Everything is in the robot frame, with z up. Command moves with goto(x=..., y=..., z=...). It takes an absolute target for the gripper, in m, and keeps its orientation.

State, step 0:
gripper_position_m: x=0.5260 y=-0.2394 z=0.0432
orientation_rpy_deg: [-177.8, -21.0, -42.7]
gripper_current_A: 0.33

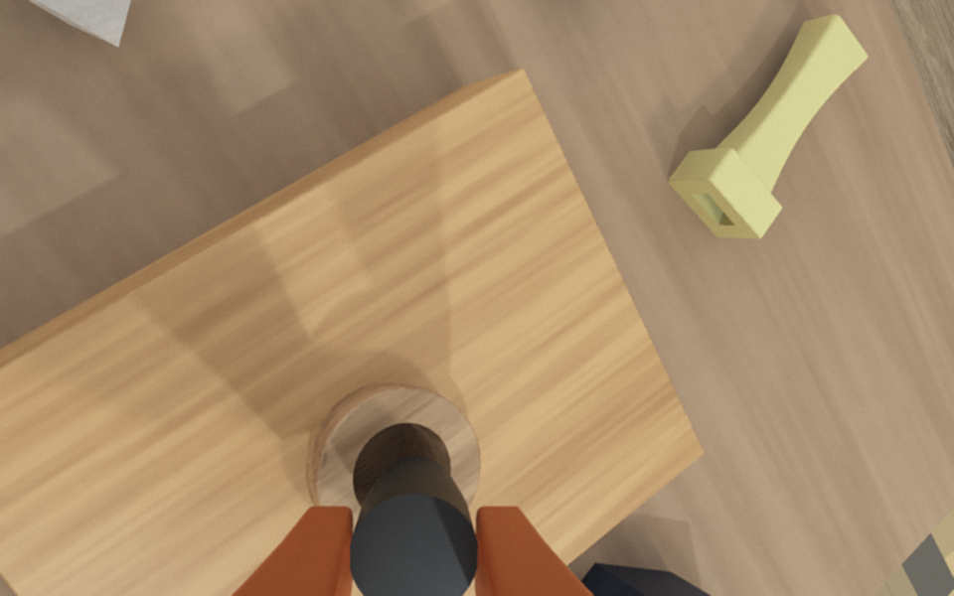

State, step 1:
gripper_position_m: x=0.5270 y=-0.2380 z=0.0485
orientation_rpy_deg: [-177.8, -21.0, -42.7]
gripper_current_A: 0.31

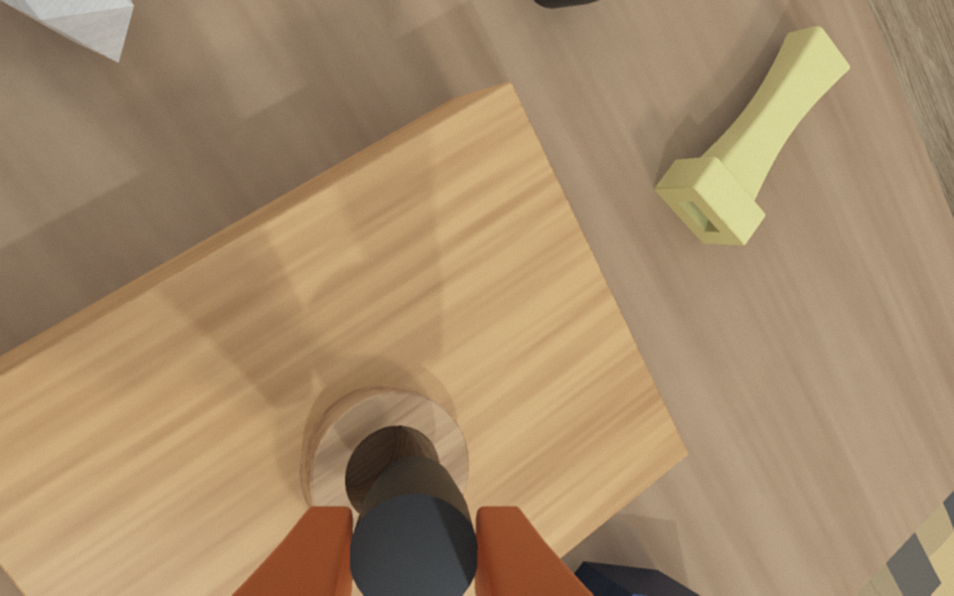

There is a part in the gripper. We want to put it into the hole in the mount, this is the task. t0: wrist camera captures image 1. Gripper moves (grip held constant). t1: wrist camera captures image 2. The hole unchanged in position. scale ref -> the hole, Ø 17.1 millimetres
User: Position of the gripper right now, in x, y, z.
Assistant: x=0.5270 y=-0.2380 z=0.0485

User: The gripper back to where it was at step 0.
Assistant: goto(x=0.5260, y=-0.2394, z=0.0432)

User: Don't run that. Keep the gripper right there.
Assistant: goto(x=0.5270, y=-0.2380, z=0.0485)
